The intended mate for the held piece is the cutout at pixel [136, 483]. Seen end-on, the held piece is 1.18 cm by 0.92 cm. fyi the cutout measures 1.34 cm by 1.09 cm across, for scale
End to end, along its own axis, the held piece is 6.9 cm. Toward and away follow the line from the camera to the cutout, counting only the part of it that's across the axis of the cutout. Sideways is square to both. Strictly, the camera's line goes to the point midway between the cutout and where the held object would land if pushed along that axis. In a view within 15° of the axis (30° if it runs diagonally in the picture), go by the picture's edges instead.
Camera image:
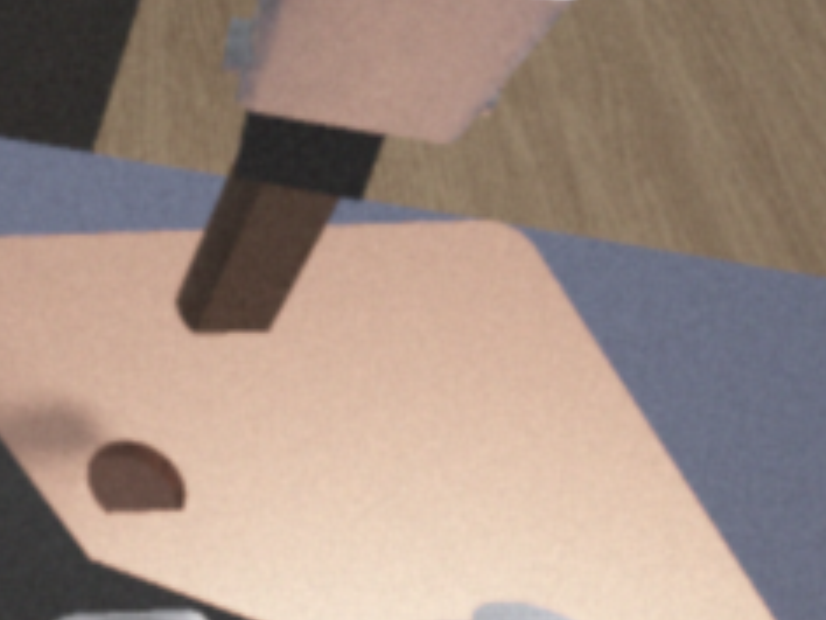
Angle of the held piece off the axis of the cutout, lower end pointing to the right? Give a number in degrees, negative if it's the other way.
0
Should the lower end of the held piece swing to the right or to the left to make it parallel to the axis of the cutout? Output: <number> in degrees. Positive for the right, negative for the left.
0
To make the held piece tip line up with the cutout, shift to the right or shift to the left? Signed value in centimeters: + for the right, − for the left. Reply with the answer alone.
-0.04
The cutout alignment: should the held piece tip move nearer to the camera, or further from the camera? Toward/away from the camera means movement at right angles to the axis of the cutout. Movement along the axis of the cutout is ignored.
Nearer
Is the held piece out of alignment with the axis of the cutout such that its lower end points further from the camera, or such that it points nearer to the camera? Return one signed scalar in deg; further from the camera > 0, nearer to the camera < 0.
0
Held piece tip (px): (222, 312)
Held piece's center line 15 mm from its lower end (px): (258, 238)
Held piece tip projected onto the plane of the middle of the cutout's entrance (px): (168, 424)
